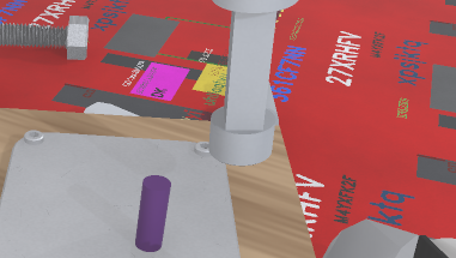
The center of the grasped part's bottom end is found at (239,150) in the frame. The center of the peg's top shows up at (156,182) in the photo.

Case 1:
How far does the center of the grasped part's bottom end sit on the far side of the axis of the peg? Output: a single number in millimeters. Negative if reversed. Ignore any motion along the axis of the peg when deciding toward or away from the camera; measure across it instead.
+17.7
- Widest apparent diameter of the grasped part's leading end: 63 px
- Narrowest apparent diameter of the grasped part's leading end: 32 px
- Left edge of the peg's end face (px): (142,180)
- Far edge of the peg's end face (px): (158,175)
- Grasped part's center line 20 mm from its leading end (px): (247,70)

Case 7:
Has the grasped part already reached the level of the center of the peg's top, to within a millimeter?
Yes
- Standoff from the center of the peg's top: 0.8 mm
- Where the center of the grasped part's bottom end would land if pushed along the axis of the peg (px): (239,153)
